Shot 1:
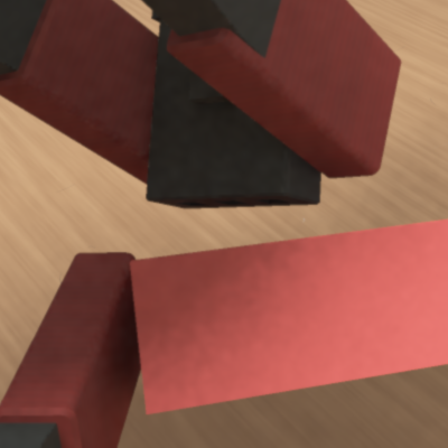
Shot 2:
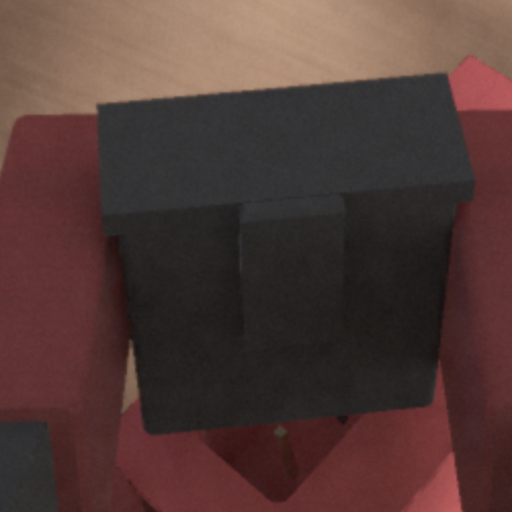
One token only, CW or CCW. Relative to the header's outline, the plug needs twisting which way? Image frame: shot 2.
CCW
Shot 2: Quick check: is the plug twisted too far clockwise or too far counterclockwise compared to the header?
clockwise
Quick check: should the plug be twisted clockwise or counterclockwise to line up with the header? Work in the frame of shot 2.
counterclockwise
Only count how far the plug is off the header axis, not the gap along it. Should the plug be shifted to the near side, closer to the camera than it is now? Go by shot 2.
No
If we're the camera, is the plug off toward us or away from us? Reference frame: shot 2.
toward us
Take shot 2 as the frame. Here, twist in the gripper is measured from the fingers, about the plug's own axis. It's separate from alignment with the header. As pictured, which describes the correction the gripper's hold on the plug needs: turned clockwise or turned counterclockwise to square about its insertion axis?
It needs to be turned clockwise.
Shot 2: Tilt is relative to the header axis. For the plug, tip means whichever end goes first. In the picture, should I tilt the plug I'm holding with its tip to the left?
No
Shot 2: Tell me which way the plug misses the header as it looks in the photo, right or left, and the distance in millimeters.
Left, 3.5 millimeters
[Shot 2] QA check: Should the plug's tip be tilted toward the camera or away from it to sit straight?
The tip should be tilted 7° away from the camera.
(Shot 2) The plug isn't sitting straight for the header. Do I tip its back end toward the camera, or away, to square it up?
Toward
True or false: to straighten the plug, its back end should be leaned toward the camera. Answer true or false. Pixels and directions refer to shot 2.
true
